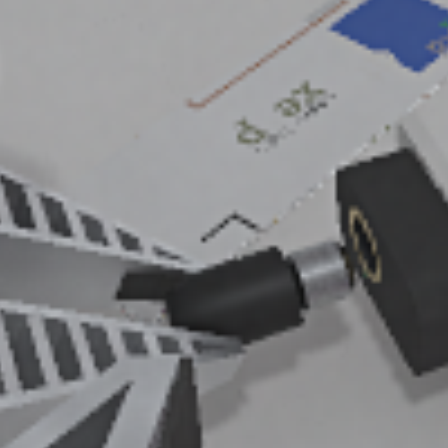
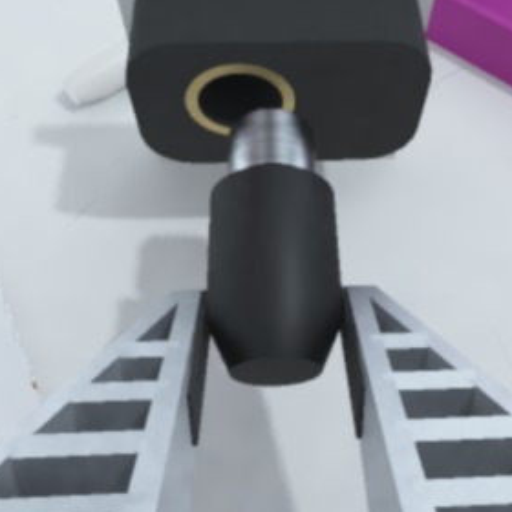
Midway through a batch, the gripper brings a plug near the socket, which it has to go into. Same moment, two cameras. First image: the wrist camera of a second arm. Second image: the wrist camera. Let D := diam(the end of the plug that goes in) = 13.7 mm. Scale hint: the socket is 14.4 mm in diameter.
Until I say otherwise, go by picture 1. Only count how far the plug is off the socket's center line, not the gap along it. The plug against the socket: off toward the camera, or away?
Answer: toward the camera

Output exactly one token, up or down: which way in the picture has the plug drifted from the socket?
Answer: down

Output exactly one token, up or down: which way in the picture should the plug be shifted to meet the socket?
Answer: up
